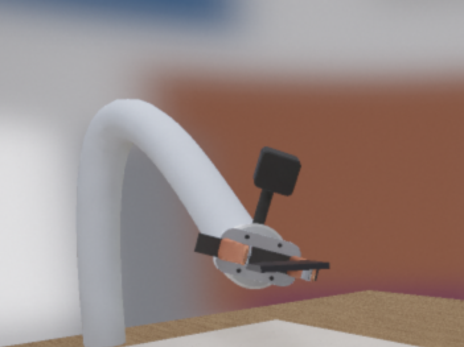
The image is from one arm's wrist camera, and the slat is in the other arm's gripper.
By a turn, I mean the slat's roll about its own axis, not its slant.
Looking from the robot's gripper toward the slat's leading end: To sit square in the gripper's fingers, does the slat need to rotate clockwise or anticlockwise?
anticlockwise
